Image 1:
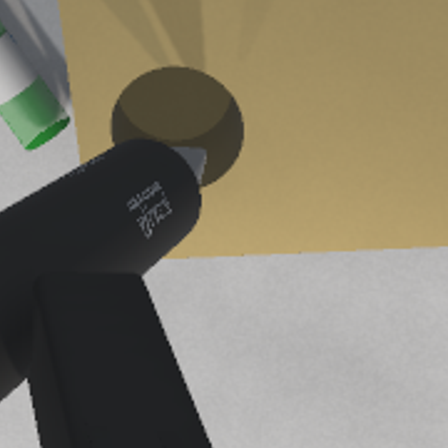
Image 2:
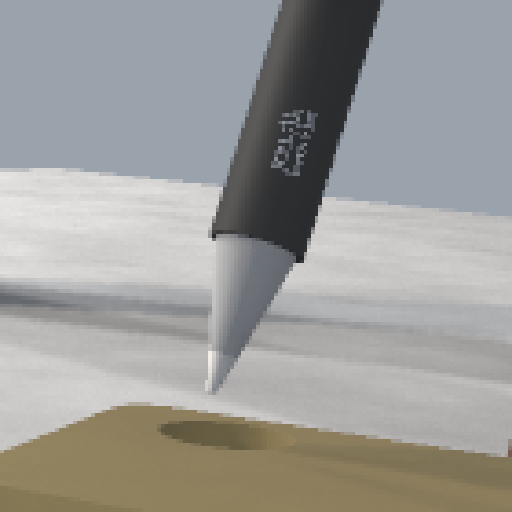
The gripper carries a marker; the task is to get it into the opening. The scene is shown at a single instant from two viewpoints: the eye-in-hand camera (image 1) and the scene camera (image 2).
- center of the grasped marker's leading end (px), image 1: x=202, y=153
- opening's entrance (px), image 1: x=176, y=129
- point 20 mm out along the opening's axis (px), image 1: x=179, y=175
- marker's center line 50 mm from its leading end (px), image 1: x=53, y=259
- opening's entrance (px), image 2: x=226, y=435
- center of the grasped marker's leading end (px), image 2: x=211, y=392
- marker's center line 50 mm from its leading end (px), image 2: x=309, y=73
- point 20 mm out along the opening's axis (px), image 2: x=238, y=300
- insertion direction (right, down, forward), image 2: [-0.06, 0.99, 0.14]
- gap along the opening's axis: 7 mm
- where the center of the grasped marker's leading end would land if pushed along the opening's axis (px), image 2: x=207, y=436
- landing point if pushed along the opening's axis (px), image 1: x=200, y=138

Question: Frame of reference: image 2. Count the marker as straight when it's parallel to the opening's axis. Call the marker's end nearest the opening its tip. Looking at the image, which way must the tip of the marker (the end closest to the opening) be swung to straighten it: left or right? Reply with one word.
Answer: right

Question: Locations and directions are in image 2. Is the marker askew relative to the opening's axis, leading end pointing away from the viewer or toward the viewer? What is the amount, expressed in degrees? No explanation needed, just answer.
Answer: toward, 17 deg

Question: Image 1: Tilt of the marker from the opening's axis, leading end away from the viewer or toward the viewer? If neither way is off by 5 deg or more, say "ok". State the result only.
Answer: away

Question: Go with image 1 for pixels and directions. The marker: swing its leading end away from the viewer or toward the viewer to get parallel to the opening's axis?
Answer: toward

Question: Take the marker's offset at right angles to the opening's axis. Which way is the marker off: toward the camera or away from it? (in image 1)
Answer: Away from the camera, 2 mm.

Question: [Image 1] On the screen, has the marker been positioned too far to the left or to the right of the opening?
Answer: It has been positioned too far to the right.

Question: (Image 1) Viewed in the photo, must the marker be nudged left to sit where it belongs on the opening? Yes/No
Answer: Yes
